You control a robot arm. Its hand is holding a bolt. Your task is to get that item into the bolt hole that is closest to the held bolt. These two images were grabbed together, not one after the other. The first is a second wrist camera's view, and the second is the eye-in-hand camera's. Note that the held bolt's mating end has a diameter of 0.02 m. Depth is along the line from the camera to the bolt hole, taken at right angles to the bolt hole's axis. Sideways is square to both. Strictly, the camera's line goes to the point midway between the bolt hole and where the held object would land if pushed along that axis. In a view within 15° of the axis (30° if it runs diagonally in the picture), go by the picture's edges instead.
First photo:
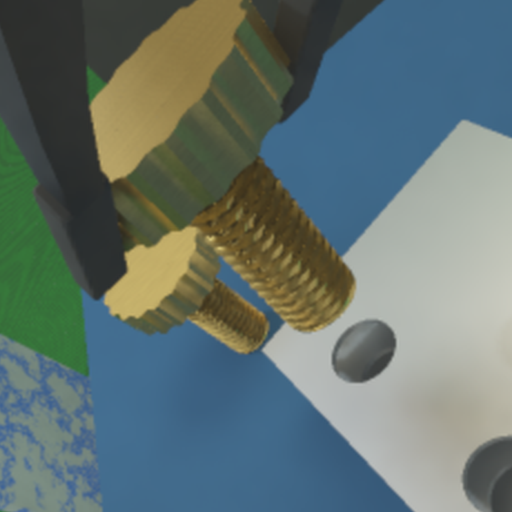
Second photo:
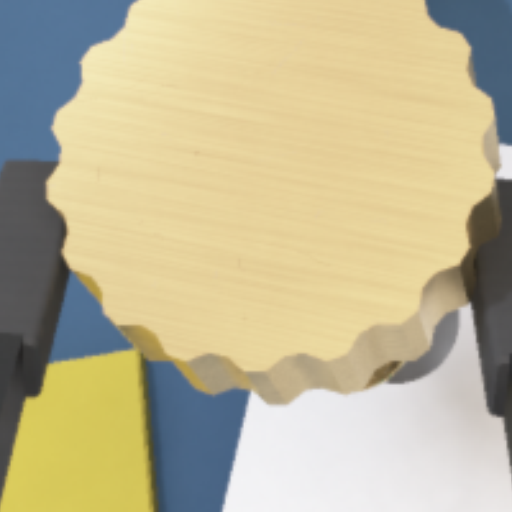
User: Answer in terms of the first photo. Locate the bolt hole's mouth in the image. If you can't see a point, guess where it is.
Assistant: (362, 350)
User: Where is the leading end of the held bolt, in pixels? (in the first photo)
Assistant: (321, 300)
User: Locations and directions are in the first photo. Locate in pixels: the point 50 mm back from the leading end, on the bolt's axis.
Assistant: (190, 153)
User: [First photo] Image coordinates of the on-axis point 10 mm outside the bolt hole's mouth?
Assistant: (346, 336)
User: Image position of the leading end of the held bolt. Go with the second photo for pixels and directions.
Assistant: (348, 327)
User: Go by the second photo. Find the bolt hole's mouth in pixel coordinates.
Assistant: (396, 320)
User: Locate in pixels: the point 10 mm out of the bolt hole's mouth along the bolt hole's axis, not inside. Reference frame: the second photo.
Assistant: (382, 309)
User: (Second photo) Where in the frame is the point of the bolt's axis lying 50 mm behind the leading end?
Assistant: (289, 199)
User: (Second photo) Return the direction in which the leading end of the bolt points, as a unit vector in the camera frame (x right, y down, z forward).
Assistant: [0.18, 0.37, 0.91]
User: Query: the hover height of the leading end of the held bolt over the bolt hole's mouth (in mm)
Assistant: 35.3 mm
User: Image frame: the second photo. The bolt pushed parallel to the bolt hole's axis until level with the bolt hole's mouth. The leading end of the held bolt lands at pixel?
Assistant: (402, 367)
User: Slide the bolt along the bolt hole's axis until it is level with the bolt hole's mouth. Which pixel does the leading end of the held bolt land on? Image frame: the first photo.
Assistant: (384, 357)
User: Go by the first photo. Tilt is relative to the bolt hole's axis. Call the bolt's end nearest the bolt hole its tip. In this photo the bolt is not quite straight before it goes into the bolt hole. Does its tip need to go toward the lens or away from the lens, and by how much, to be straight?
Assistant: Away from the lens, 8°
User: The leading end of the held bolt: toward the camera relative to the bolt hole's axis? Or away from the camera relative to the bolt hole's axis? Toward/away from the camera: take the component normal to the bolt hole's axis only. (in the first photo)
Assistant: Toward
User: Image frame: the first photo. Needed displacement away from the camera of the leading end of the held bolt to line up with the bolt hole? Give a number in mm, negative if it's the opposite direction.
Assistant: 7.1
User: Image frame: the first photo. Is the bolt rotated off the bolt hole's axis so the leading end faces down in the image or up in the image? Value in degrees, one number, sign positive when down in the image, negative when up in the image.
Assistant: 5
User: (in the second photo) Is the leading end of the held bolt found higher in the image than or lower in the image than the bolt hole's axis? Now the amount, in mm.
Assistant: Lower, 7.5 mm
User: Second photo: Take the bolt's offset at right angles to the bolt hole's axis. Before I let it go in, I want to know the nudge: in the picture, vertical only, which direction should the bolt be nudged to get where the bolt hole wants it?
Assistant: Up
